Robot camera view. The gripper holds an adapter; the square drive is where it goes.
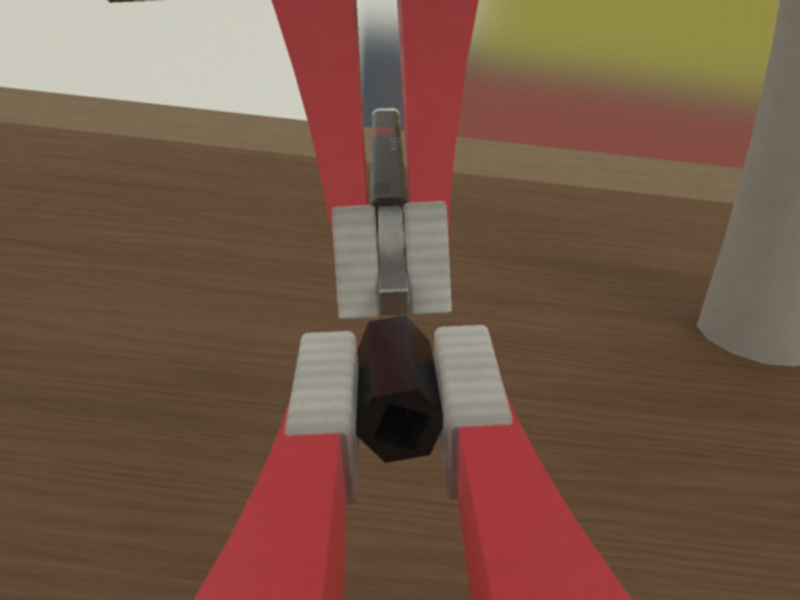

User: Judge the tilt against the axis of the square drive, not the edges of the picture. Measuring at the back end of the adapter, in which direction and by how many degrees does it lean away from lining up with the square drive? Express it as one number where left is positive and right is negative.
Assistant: -2°

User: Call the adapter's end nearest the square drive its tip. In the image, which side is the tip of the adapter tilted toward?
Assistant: Left

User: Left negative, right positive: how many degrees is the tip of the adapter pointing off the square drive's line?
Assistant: -2°

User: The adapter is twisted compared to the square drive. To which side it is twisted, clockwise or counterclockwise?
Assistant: Clockwise

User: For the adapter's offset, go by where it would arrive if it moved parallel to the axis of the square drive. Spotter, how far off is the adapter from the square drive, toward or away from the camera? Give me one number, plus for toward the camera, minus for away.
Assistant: +2 mm

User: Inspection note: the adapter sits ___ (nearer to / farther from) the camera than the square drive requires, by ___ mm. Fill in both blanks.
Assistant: Nearer to, 2 mm

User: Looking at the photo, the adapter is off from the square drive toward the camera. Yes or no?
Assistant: Yes

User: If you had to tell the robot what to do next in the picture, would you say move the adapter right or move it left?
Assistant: I'd say move it right.

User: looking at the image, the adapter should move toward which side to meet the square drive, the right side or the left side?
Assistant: the right side

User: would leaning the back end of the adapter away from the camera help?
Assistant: yes

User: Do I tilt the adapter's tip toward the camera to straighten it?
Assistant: Yes.

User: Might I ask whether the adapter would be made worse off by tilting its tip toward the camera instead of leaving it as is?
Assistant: No
